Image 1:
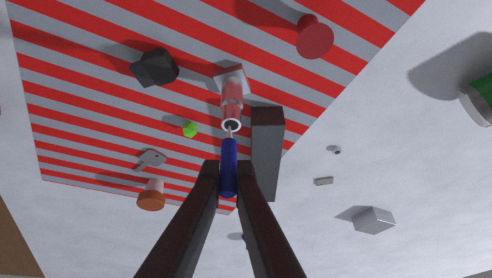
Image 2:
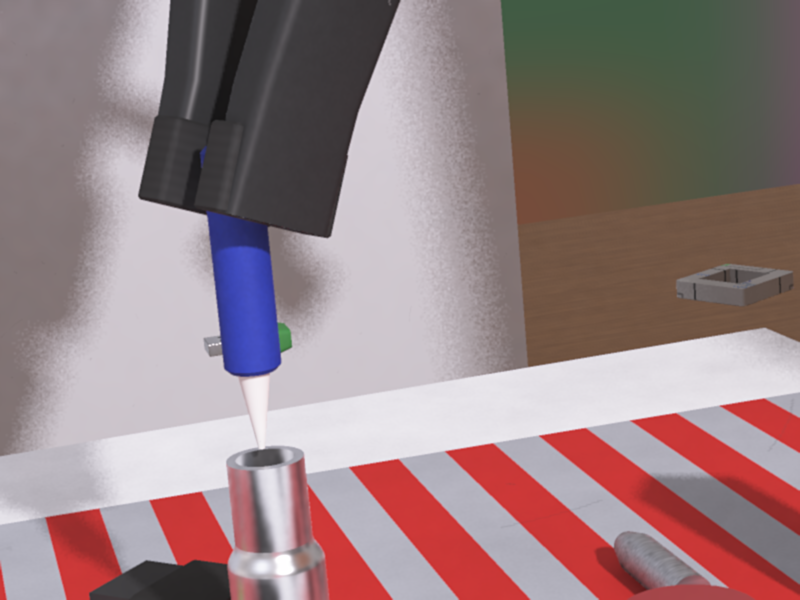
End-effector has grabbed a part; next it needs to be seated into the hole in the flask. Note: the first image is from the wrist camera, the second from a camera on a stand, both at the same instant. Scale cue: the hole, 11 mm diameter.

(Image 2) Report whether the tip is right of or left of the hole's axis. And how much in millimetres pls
0 mm
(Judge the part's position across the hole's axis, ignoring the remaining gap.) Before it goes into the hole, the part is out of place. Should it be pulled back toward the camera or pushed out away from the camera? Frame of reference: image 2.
Pulled back
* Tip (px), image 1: (229, 126)
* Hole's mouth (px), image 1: (231, 125)
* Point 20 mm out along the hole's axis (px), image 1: (230, 145)
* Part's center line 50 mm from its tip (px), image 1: (227, 184)
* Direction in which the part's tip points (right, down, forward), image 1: [-0.03, -0.74, 0.67]
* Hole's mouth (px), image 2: (265, 457)
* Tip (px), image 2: (261, 448)
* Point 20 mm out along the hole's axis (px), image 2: (253, 353)
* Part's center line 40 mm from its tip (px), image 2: (239, 237)
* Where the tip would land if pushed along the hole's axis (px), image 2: (262, 456)
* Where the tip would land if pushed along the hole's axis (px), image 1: (229, 125)
